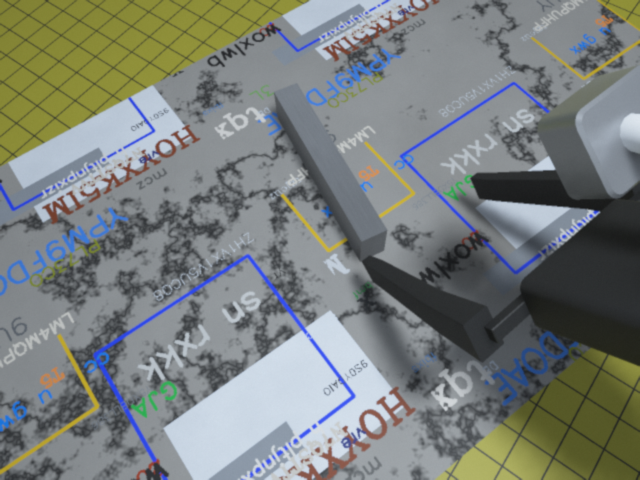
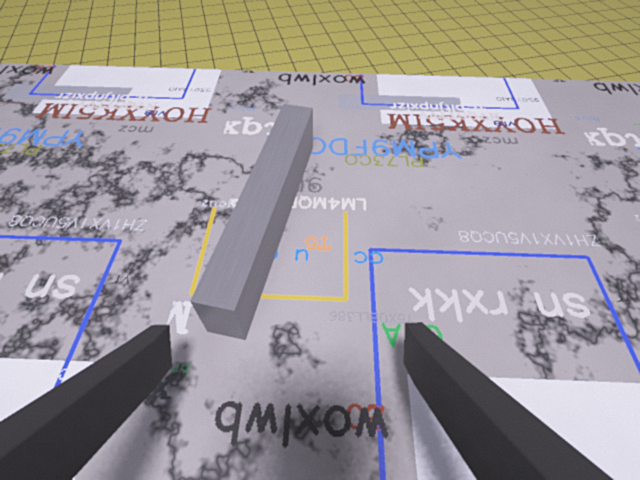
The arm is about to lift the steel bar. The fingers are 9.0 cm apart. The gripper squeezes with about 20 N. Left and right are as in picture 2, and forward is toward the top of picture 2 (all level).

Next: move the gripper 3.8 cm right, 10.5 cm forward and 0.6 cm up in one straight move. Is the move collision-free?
No

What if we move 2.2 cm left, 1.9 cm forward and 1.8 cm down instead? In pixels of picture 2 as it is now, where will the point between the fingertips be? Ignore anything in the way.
(244, 319)

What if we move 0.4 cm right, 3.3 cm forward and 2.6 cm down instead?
(302, 300)
